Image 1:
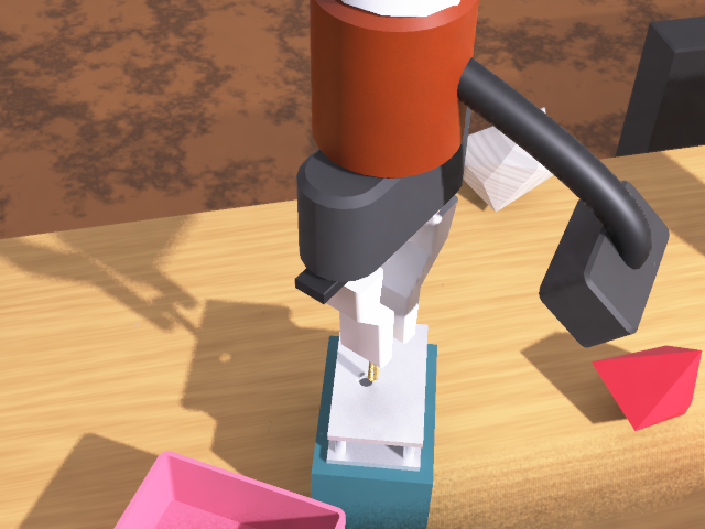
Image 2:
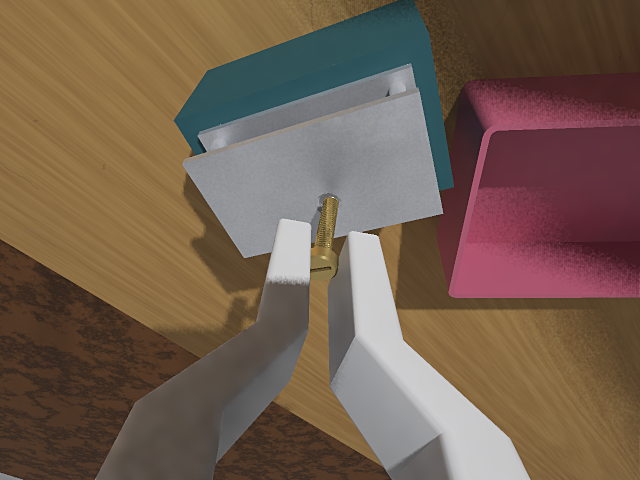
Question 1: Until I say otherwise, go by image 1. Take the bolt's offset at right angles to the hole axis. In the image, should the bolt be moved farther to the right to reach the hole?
No
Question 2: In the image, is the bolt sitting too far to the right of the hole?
Yes
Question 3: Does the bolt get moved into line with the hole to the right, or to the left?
left
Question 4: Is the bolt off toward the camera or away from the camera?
toward the camera
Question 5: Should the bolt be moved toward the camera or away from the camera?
away from the camera
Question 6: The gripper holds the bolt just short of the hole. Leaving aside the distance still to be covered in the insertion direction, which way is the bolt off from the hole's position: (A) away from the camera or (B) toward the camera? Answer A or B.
B
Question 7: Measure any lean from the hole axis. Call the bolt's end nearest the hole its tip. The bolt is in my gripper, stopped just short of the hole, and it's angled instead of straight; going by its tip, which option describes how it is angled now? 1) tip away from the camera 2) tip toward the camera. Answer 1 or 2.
2
